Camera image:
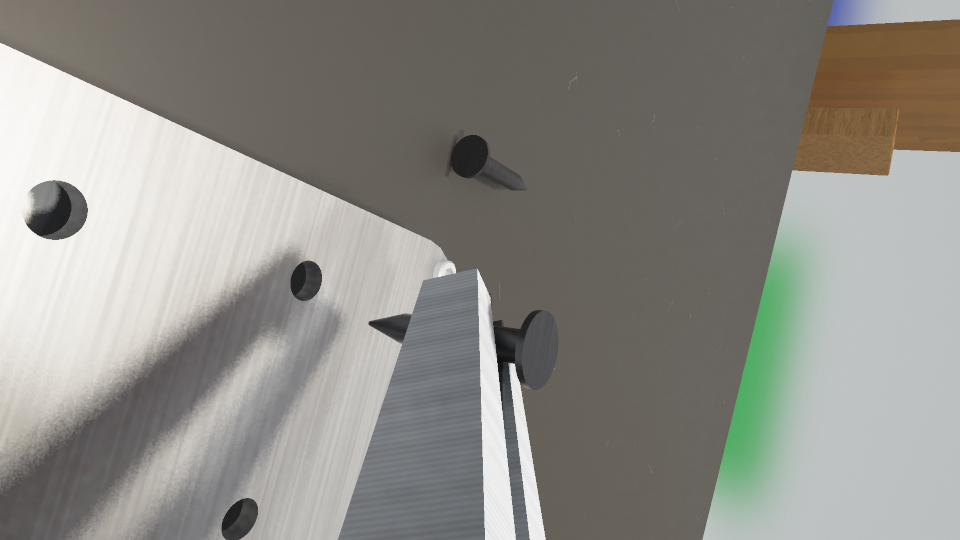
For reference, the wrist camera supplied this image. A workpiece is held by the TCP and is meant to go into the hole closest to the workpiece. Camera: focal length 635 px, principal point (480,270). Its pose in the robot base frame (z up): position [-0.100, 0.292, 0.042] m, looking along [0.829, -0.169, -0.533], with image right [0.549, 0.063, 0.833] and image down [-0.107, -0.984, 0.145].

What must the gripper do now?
Tilt the workpiece's rear end 4.1° toward the bottom of the picture, pivoting on its leading end. Shift the workpiece 4.1 mm toward the top of the picture and 3.9 mm to the near side. Then guide it straight in.
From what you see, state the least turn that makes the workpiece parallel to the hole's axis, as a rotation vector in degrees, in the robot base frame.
[4, -1, 0]
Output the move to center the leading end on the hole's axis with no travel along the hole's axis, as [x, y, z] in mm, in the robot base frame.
[-2.4, 5.1, 0.0]
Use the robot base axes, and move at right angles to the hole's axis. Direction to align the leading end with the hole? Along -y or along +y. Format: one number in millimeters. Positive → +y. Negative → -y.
5.1
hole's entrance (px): (306,280)
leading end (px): (369,323)
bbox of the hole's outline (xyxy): [290, 260, 322, 301]
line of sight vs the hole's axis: 43.0°
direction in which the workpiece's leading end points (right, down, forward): [-0.84, -0.07, 0.53]
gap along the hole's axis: 11.5 mm
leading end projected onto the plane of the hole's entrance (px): (317,309)
